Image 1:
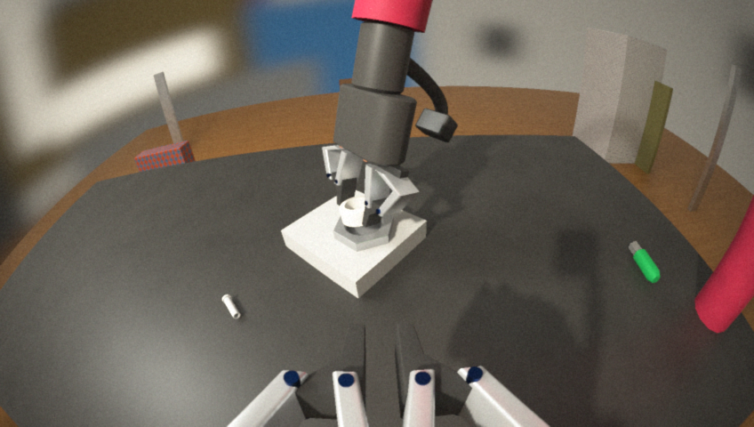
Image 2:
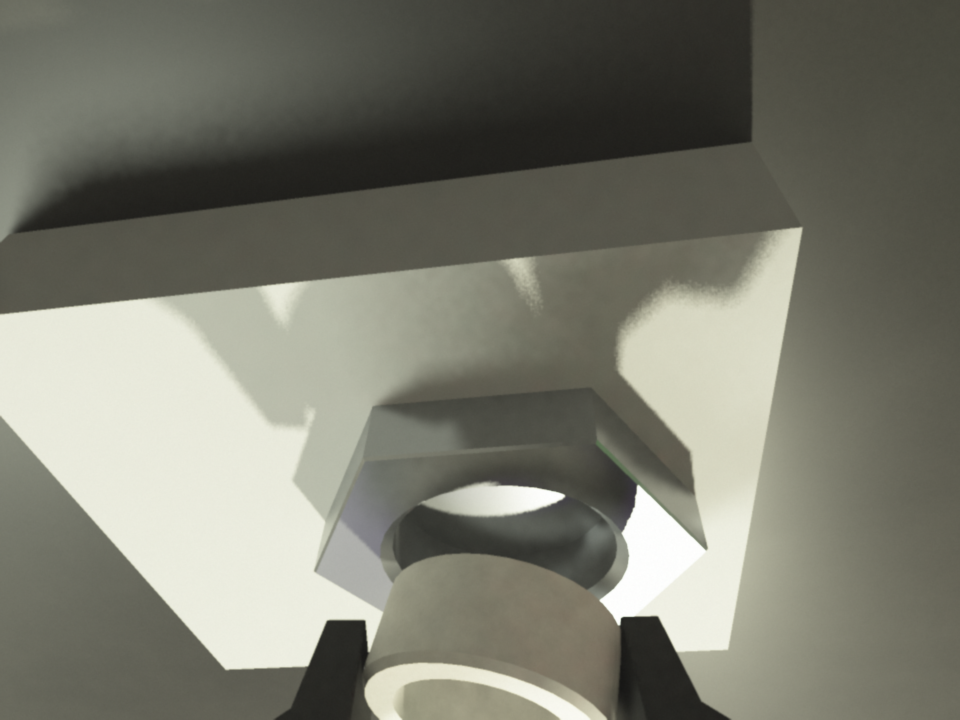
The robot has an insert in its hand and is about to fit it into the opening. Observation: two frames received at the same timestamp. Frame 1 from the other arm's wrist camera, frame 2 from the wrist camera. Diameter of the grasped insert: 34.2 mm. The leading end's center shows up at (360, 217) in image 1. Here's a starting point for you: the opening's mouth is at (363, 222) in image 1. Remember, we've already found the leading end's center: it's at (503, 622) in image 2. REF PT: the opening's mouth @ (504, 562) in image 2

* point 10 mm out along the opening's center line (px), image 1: (362, 214)
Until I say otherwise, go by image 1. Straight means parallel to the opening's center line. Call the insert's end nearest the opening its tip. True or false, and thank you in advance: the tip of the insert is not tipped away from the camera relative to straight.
True
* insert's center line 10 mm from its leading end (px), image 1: (358, 207)
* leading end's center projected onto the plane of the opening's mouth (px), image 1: (361, 224)
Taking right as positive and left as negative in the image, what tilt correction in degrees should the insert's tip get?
-5°
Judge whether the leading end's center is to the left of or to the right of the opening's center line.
left
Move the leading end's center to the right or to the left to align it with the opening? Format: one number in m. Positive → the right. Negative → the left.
0.0022
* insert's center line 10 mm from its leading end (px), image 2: (489, 691)
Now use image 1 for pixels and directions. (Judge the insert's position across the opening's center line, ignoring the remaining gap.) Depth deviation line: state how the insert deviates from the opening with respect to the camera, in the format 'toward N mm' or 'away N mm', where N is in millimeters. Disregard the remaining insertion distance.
toward 1.4 mm
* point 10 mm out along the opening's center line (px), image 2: (503, 625)
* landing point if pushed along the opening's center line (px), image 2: (503, 571)
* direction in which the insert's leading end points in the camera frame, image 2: [0.21, -0.64, 0.73]
